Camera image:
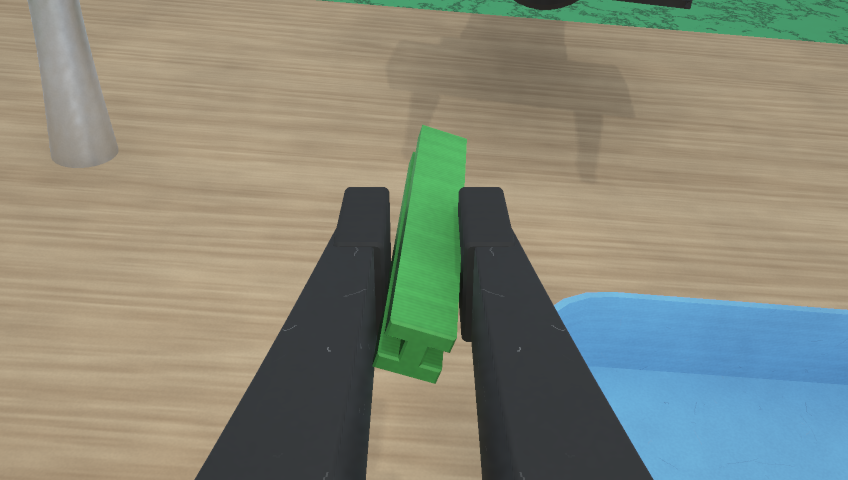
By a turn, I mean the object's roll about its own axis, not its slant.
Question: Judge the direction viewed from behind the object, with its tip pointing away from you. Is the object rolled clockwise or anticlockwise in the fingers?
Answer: clockwise
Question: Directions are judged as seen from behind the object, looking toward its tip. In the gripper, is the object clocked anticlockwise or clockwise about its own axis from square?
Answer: clockwise
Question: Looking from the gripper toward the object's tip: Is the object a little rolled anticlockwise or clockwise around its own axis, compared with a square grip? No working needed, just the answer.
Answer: clockwise
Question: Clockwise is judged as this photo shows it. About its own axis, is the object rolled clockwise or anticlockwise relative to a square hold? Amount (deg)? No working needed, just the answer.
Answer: 17 degrees clockwise
